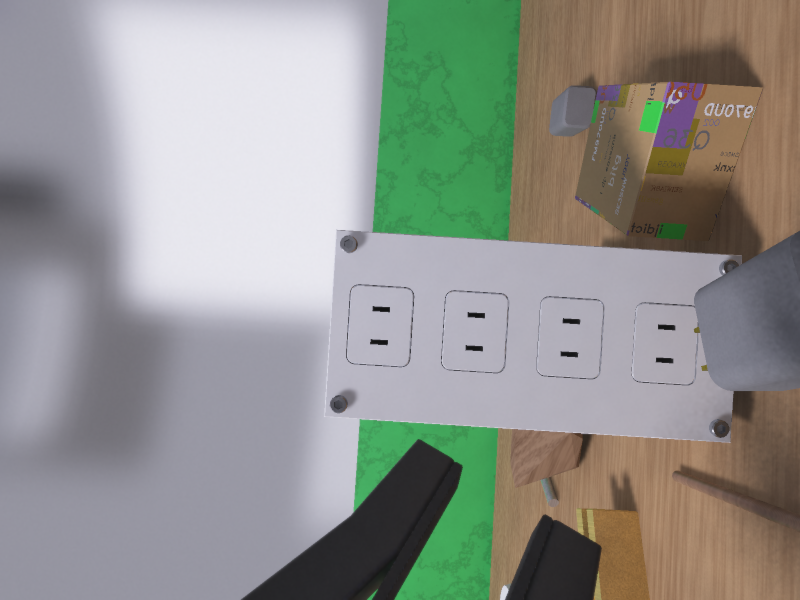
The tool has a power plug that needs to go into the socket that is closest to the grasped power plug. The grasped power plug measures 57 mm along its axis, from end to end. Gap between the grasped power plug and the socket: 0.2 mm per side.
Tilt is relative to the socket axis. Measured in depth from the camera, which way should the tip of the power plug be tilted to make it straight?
Toward the camera

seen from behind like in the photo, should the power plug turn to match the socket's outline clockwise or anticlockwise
clockwise

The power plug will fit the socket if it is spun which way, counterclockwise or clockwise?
clockwise

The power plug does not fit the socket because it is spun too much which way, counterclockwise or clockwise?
counterclockwise

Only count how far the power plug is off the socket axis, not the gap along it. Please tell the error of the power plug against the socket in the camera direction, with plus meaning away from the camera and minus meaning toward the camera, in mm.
+0.7 mm

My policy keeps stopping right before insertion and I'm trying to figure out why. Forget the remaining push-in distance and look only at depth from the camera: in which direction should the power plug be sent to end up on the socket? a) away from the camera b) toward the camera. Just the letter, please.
b

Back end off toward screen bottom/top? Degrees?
Toward screen top, 17.7°

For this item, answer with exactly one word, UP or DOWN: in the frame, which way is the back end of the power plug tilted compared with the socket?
UP
